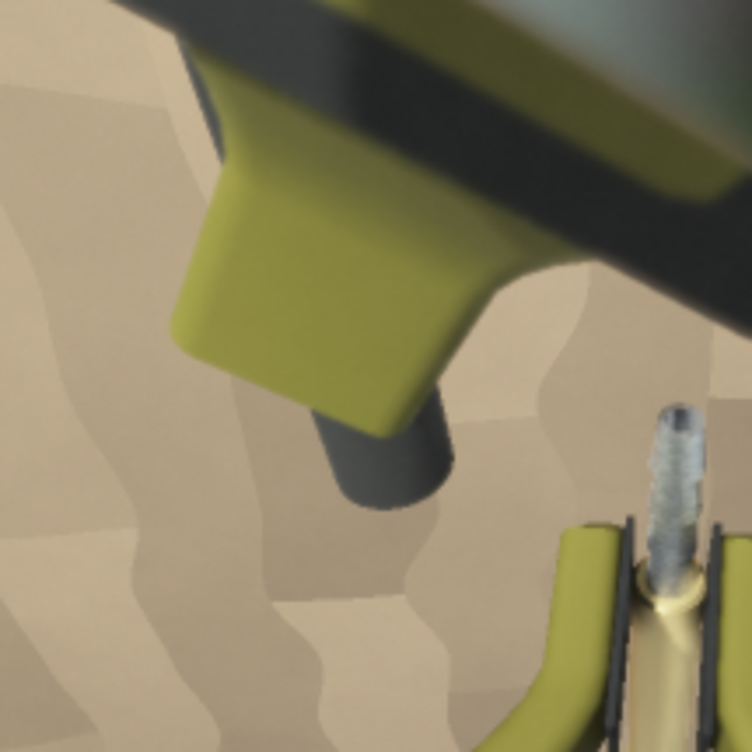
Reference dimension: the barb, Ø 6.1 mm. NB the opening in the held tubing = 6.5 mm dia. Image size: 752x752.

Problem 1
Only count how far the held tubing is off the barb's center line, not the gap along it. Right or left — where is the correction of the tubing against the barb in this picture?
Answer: Right
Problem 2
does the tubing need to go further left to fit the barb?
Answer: no
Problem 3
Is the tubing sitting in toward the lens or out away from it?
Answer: in
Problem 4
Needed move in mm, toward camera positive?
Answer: -2.9 mm
